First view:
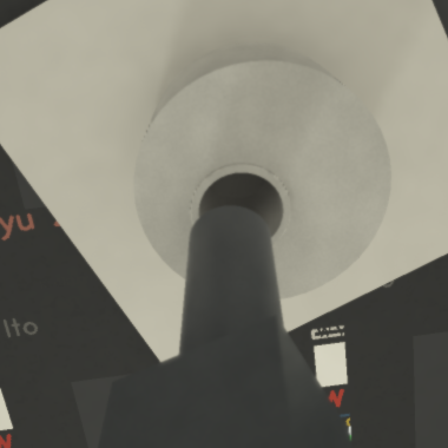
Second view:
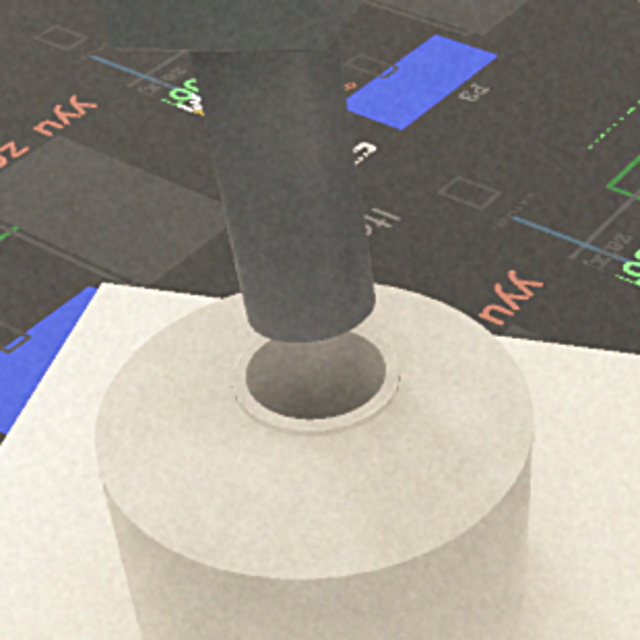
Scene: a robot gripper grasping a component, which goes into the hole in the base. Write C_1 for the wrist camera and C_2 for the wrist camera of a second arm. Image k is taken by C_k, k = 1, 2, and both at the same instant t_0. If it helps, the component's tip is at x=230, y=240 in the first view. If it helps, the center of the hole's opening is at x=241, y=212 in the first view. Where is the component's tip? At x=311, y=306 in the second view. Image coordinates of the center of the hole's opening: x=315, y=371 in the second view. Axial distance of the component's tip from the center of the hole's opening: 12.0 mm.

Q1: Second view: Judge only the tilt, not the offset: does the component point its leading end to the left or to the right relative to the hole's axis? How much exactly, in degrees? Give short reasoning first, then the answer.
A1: Leading end at x=311, y=306
50 mm back along its center line: x=267, y=62
If it were straight, that would be at x=290, y=75
The difference has a component of 22.0 px to the left
At about 5.79 px/mm, that's 22.0 / 5.79 = 3.8 mm
Its back end leans asin(3.8 / 50) = 4° that way, so its leading end points to the right
Answer: Right, 4 degrees

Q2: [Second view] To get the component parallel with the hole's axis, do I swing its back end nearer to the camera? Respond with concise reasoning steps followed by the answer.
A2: Leading end at x=311, y=306
50 mm back along its center line: x=267, y=62
If it were straight, that would be at x=290, y=75
The difference has a component of 16.5 px further from the camera
At about 2.93 px/mm, that's 16.5 / 2.93 = 5.6 mm
Its back end leans asin(5.6 / 50) = 6° that way, so its leading end points nearer to the camera
Answer: Yes

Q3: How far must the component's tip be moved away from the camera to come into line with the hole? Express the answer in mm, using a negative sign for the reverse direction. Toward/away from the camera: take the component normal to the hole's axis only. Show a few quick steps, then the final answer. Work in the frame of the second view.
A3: The second view: leading end at x=311, y=306, hole at x=315, y=371
The first view: leading end at x=230, y=240, hole at x=241, y=212
Let g be the gap along the axis, d the offset away from the second view's camera, and s the offset to the right in the second view
s ≈ 0.3 mm
In the second view it looks 12.9 mm out along the axis: 0.76 g + 0.65 d = 12.9
In the first view it looks -4.5 mm across the axis (right is positive): -0.75 d - 0.66 s = -4.5
Solving: g = 12.1 mm, d = 5.7 mm
Answer: -5.7
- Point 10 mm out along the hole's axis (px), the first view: x=242, y=225
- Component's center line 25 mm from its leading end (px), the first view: x=231, y=294
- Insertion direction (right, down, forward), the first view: [-0.05, -0.31, 0.95]
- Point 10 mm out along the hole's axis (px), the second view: x=312, y=332
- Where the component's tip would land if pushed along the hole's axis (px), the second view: x=315, y=353
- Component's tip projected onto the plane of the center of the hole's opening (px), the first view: x=228, y=223
